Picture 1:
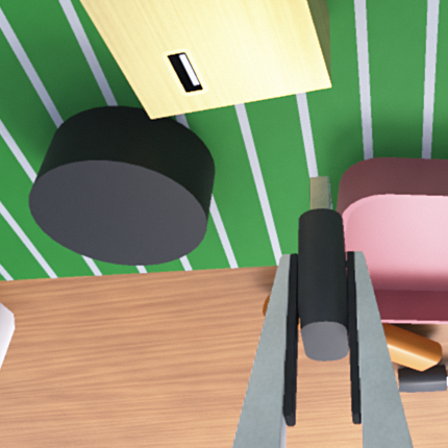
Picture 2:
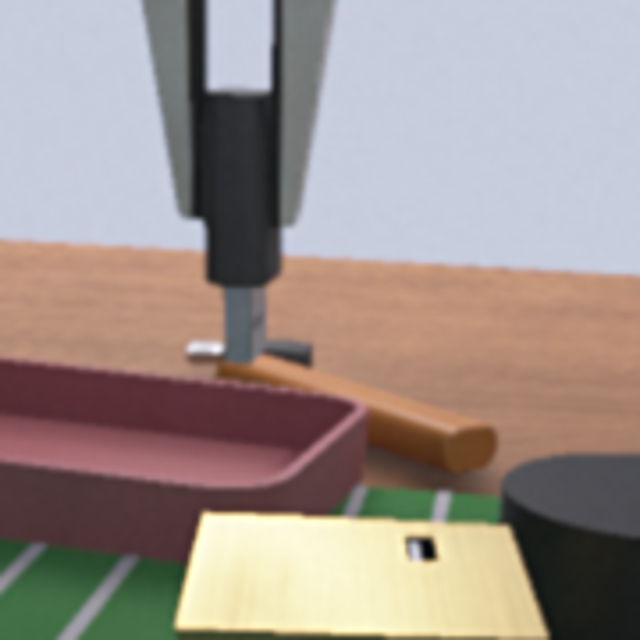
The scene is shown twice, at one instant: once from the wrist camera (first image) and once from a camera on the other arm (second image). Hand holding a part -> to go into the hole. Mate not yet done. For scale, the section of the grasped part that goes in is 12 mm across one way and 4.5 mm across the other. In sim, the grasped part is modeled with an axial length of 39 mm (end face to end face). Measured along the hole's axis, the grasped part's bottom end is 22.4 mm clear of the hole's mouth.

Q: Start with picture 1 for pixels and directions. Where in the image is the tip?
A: (321, 192)
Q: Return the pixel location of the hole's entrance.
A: (185, 72)
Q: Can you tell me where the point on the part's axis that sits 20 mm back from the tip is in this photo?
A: (323, 261)
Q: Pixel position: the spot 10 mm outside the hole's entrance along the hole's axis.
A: (179, 100)
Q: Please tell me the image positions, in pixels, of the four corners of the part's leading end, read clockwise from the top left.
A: (309, 176), (328, 175), (331, 206), (314, 208)
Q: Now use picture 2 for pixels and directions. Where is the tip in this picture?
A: (245, 356)
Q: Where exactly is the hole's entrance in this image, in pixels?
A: (421, 548)
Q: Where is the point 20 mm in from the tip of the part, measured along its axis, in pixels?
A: (243, 225)
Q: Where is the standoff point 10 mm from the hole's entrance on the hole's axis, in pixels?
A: (425, 485)
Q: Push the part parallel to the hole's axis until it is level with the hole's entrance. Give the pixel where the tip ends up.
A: (245, 491)
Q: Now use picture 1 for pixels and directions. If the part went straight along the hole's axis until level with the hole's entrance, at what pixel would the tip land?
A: (320, 127)
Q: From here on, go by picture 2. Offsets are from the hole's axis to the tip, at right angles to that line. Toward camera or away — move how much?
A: 26 mm toward the camera.
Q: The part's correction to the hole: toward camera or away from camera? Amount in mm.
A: Toward camera, 26 mm.
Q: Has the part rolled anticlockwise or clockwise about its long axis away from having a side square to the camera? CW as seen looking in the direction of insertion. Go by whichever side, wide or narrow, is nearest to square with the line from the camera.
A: clockwise
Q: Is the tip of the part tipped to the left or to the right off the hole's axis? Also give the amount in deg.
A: right, 1.1 deg
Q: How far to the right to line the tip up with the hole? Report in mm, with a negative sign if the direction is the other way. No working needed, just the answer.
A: +28
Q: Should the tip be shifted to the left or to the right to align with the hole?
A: right
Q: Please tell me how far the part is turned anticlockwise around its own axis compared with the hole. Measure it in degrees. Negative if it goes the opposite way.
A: -8.7
